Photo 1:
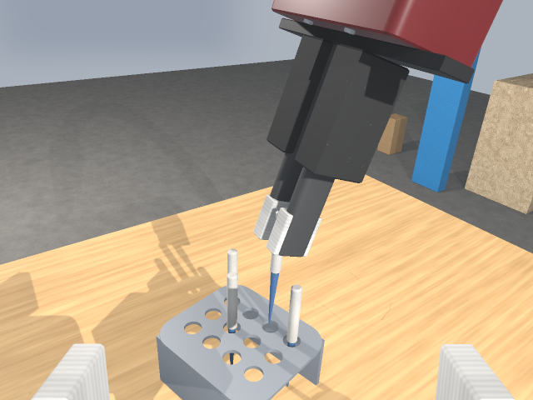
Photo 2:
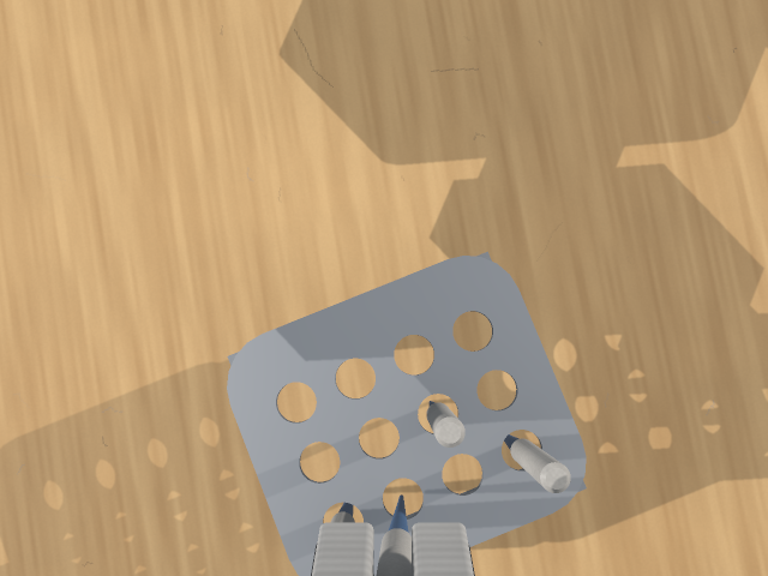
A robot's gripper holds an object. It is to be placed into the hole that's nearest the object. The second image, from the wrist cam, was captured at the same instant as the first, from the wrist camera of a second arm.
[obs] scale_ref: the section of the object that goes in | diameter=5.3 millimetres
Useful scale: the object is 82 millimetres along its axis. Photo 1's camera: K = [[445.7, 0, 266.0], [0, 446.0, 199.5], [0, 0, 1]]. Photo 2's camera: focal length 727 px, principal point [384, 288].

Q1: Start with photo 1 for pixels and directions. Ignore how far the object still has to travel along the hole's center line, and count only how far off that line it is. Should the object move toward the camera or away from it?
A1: away
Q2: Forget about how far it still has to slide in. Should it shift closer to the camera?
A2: No
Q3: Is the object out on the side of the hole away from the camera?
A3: No
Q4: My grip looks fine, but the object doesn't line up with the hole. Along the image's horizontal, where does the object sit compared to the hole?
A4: To the left of it.
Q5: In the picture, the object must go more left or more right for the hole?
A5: More right
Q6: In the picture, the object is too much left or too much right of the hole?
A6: Too much left
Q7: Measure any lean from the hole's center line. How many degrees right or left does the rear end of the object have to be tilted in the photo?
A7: 2° left.
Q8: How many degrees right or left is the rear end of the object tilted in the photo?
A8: 2° right.
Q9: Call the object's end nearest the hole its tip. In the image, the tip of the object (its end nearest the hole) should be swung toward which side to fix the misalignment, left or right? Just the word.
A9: right
